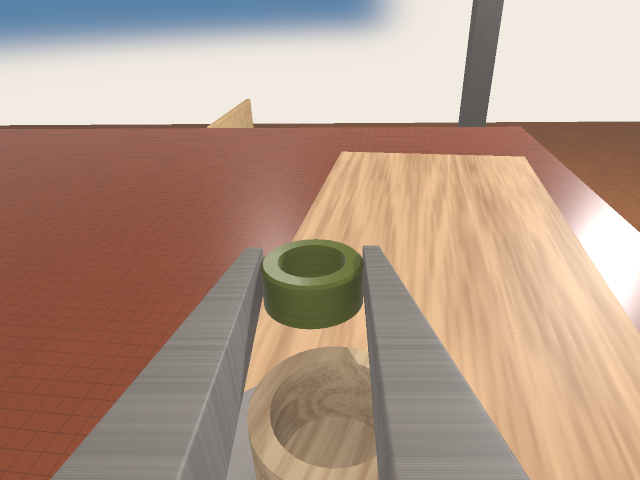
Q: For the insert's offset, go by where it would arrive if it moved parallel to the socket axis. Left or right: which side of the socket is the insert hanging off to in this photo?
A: left
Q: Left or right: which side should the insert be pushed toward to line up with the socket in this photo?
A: right
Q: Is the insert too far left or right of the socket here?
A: left
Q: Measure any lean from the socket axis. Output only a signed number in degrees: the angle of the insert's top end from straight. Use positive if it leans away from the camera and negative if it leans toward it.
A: 3
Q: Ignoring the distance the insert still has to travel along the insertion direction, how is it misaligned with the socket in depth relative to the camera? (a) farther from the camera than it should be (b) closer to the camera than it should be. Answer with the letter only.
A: a
